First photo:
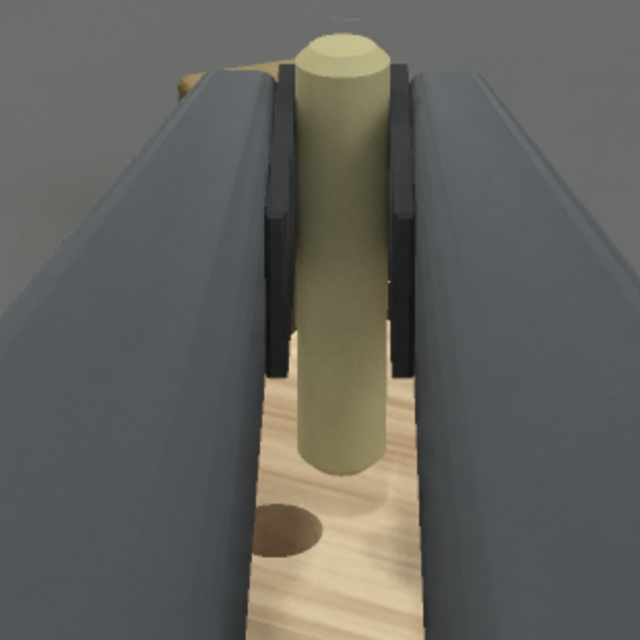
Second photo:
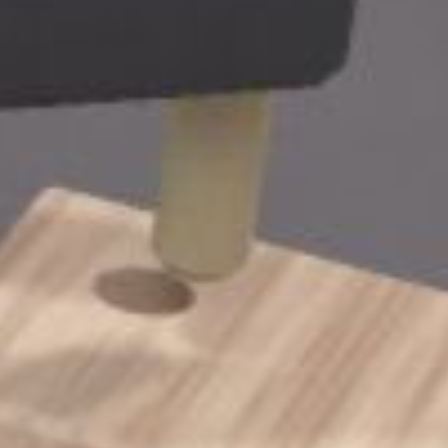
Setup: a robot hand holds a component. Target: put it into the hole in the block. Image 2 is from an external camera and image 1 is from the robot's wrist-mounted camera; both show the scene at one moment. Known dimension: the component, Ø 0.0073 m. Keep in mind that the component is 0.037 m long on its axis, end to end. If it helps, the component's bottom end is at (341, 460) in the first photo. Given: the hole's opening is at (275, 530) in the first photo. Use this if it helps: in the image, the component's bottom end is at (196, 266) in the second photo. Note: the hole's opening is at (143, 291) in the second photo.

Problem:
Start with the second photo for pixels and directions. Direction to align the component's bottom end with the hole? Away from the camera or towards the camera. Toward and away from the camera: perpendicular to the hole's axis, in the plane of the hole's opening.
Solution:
away
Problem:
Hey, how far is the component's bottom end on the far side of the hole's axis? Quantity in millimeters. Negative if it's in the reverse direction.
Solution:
-4.8
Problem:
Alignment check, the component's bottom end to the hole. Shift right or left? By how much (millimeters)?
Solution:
left, 3.6 mm
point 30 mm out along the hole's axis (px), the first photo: (272, 198)
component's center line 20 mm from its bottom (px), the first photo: (342, 241)
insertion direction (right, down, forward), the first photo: [0.00, 0.93, 0.36]
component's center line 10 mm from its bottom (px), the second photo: (215, 142)
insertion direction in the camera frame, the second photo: [-0.13, 0.94, 0.31]
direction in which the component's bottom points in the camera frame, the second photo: [-0.13, 0.94, 0.31]
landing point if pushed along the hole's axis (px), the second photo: (187, 328)
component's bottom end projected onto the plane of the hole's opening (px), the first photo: (341, 512)
